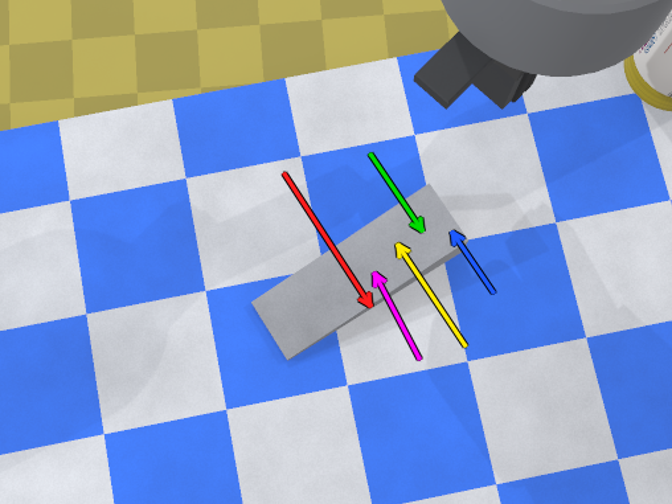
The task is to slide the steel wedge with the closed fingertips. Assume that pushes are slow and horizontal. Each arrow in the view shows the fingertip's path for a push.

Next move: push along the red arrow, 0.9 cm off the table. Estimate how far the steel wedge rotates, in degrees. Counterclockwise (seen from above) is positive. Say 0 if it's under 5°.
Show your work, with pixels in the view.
The push goes from (284, 174) to (370, 305).
In the view, it goes mostly down.
The center of mass is at (380, 260).
The push's line passes left of the center of mass.
Pushing down, left of the center of mass, turns it counterclockwise.
Answer: 48
